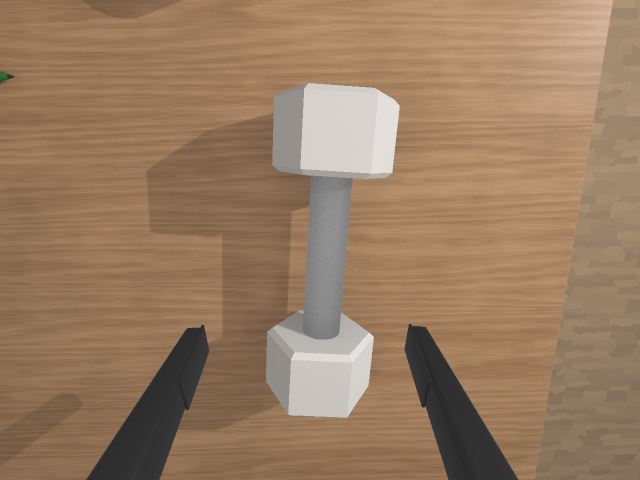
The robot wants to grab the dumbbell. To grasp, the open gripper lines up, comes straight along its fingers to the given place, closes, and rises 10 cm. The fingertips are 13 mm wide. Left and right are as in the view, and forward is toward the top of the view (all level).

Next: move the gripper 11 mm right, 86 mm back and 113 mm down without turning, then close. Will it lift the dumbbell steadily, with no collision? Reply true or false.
false
